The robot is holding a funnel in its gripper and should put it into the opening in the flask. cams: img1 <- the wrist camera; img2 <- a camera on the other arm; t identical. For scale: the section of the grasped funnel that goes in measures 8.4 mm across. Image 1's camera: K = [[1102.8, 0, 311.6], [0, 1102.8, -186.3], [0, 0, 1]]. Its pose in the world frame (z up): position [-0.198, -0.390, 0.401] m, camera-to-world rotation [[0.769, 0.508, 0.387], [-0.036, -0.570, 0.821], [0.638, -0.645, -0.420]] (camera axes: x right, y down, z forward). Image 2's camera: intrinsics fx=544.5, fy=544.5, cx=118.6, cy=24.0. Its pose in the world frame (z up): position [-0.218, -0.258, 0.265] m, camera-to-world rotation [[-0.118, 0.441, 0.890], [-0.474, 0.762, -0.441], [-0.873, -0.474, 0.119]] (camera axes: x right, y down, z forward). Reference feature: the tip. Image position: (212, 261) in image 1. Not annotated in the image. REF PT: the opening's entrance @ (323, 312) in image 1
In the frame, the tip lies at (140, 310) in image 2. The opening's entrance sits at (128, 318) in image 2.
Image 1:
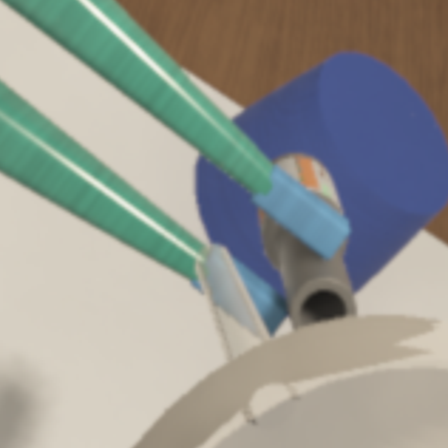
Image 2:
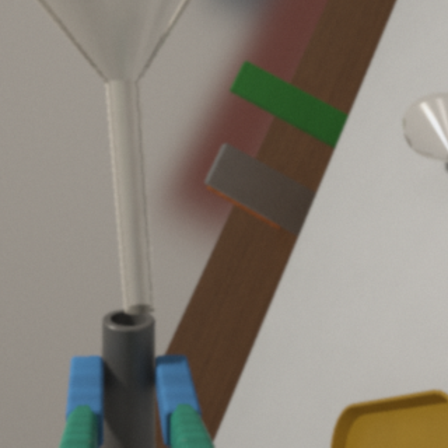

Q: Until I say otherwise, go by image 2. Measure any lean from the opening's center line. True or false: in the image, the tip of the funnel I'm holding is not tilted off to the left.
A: True

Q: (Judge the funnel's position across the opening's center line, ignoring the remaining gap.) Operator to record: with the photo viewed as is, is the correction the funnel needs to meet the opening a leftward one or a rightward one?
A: Leftward

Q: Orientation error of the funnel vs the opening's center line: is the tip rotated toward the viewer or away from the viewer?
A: toward

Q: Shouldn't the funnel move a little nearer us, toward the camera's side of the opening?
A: No

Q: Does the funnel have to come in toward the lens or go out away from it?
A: out
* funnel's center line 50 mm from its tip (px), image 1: (272, 407)
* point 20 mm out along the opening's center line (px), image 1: (334, 361)
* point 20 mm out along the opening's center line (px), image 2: (128, 238)
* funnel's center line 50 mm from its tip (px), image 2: (123, 81)
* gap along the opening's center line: 11.7 mm
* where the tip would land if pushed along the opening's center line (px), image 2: (140, 370)
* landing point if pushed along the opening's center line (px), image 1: (212, 238)
